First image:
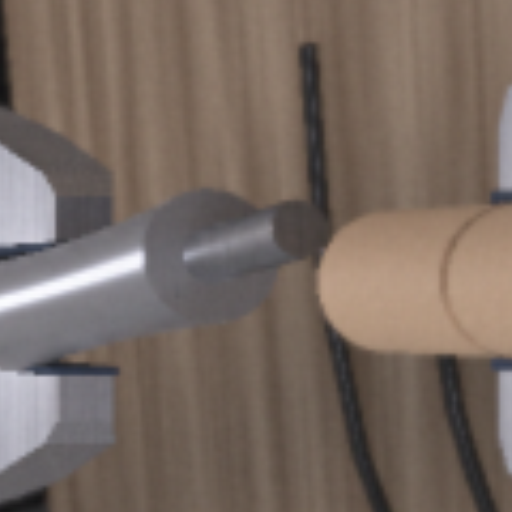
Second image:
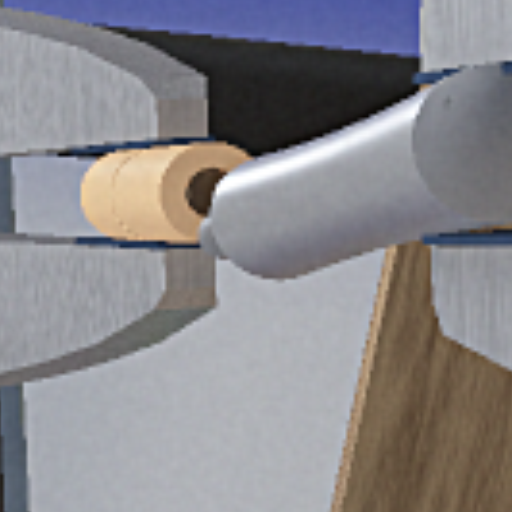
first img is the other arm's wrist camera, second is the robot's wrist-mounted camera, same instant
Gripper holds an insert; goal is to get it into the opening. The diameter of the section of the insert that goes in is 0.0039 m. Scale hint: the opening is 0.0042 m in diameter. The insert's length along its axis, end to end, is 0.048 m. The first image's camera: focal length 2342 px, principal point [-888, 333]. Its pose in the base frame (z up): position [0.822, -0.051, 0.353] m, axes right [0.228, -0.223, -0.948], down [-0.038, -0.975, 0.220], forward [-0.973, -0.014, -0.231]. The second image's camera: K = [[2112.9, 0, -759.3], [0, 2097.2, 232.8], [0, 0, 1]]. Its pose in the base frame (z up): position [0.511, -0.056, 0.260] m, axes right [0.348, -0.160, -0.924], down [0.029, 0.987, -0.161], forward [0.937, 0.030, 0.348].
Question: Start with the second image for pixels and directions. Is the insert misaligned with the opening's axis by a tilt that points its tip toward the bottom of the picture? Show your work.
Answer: Tip at [222, 235]
30 mm back along its center line: [373, 185]
If it were straight, that would be at [383, 241]
The difference has a component of 56.4 px toward the top of the picture
At about 15.17 px/mm, that's 56.4 / 15.17 = 3.7 mm
Its rear end leans asin(3.7 / 30) = 7° that way, so its tip points toward the bottom of the picture
So: yes
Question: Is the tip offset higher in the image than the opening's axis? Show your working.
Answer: Tip at [222, 235], opening at [212, 193]
Gap along the axis ≈ 7.1 mm
Pushed straight in, it lands at [192, 234]
Its miss has a component of 41.7 px toward the bottom of the picture
Scale that way ≈ 11.99 px/mm
Offset = 41.7 / 11.99 = 3.5 mm
So: no
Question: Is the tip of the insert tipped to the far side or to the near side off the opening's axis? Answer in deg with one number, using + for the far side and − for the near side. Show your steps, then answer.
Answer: Tip at [222, 235]
30 mm back along its center line: [373, 185]
If it were straight, that would be at [383, 241]
The difference has a component of 8.9 px to the near side
At about 16.1 px/mm, that's 8.9 / 16.1 = 0.6 mm
Its rear end leans asin(0.6 / 30) = 1° that way, so its tip points to the far side
So: 1
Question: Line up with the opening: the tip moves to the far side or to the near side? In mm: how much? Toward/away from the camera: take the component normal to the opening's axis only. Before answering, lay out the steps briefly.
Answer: The second image: tip at [222, 235], opening at [212, 193]
The first image: tip at [300, 228], opening at [388, 281]
Let g be the gap along the axis, d the offset away from the second image's camera, and s the offset downward in the second image
s ≈ 3.5 mm
In the second image it looks 0.6 mm out along the axis: 0.31 g + 0.95 d - 0.03 s = 0.6
In the first image it looks 4.9 mm out along the axis: 0.47 g - 0.88 d + 0.05 s = 4.9
Solving: g = 7.1 mm, d = -1.6 mm
So: far side, 1.6 mm
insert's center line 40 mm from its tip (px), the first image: [48, 304]
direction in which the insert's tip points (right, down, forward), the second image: [0.13, 0.11, 0.99]
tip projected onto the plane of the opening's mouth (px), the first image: [358, 225]
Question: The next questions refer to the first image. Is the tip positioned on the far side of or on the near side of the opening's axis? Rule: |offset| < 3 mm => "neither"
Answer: neither
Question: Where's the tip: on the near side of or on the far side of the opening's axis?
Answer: near side
